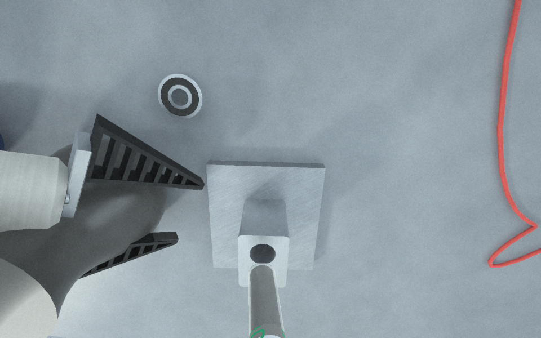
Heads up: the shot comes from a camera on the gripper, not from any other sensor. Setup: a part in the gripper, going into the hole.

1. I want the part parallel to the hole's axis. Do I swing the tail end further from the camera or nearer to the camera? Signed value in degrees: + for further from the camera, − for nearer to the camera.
+9
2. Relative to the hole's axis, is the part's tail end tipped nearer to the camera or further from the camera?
nearer
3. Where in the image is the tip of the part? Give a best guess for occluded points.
[261, 272]
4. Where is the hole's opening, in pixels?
[262, 254]
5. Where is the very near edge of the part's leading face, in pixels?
[261, 262]
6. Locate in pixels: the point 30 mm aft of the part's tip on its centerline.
[265, 314]
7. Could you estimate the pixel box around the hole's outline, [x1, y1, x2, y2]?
[249, 243, 275, 264]
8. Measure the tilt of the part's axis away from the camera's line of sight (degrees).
37 degrees
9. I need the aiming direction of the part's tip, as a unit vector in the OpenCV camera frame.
[-0.09, -0.26, 0.96]
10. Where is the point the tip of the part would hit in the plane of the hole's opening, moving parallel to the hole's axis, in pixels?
[262, 253]
